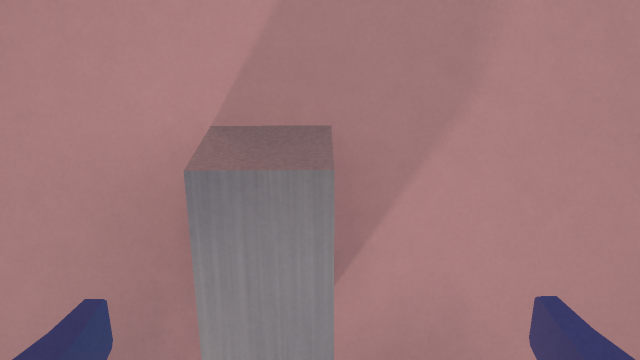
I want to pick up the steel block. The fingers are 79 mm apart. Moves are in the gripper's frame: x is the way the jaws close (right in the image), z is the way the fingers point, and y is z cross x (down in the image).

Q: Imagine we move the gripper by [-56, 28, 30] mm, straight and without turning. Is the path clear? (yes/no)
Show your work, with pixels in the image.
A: Path of the gripper's tip: [320, 319] to [96, 344]
Height above the table: 56 mm to 26 mm
After 53 mm, a finger hits the steel block at [305, 323].
Answer: no

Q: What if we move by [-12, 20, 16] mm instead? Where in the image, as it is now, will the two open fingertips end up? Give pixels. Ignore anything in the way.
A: [91, 353] and [443, 351]

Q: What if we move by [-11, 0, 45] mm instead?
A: [125, 218] and [431, 216]

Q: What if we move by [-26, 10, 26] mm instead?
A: [38, 294] and [376, 292]
